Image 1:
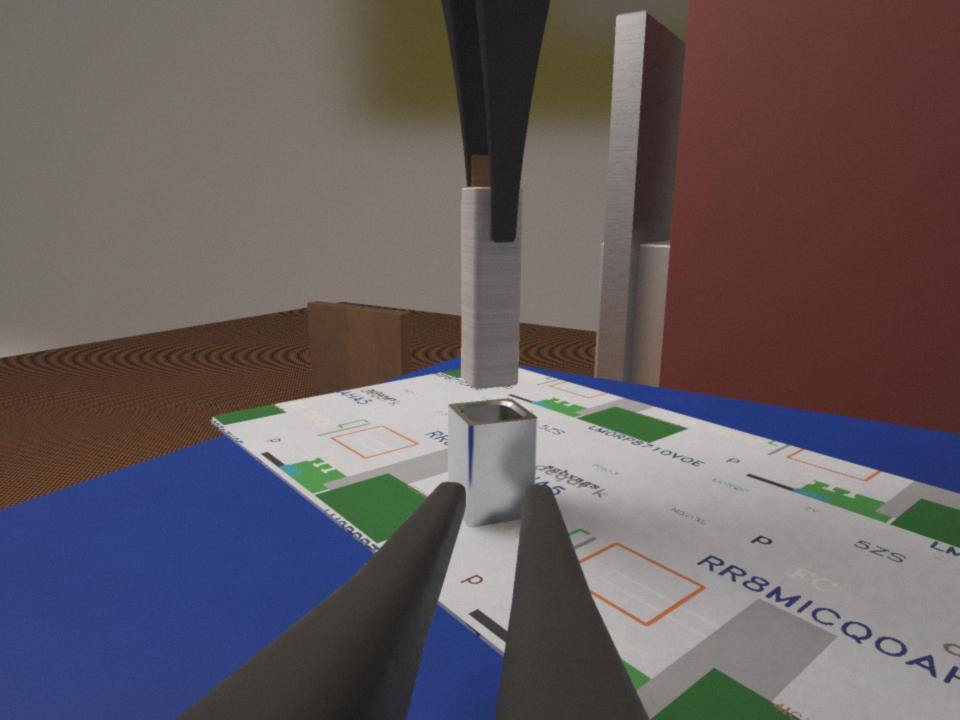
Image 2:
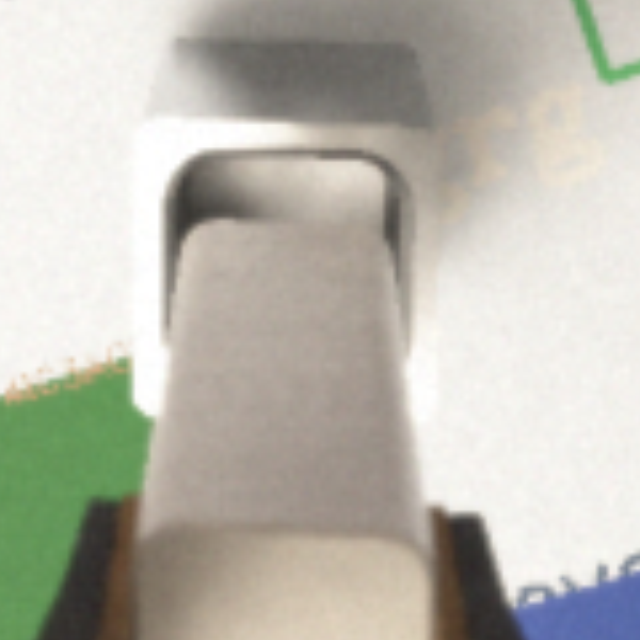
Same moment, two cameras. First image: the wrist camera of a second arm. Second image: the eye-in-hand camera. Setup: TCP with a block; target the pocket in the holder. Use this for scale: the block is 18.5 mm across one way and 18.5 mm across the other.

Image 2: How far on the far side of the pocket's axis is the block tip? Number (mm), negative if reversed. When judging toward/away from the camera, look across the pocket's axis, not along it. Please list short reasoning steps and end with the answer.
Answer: Image 2: tip at (285, 323), pocket at (286, 272)
Image 1: tip at (489, 381), pocket at (491, 411)
Let g be the gap along the axis, d the offset away from image 2's camera, and s the offset to the right in image 2
s ≈ 0.0 mm
In image 2 it looks 4.4 mm out along the axis: 0.27 g + 0.96 d = 4.4
In image 1 it looks 11.3 mm out along the axis: 0.95 g - 0.11 d - 0.29 s = 11.3
Solving: g = 12.0 mm, d = 1.2 mm
So: 1.2
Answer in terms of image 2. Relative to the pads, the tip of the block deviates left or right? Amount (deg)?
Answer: 0°
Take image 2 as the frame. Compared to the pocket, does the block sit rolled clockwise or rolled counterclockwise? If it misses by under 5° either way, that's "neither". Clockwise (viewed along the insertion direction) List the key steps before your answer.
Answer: Across its tip, its midline runs from (186, 319) to (385, 326)
Matched to the pocket, that would run from (186, 319) to (385, 326)
So it's rolled about 0°
So: neither
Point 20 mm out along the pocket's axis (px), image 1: (492, 360)
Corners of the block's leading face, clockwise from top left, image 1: (460, 377), (501, 374), (519, 385), (475, 389)
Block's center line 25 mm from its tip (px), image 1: (490, 316)
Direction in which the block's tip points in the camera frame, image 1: [-0.01, 0.97, 0.23]
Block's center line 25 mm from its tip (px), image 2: (284, 418)
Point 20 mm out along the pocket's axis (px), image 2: (285, 338)
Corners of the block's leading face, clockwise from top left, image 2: (187, 223), (386, 228), (384, 423), (186, 416)
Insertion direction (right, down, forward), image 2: [0.11, -0.08, 0.99]
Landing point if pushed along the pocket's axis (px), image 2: (286, 284)
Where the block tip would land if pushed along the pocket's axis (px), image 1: (488, 411)
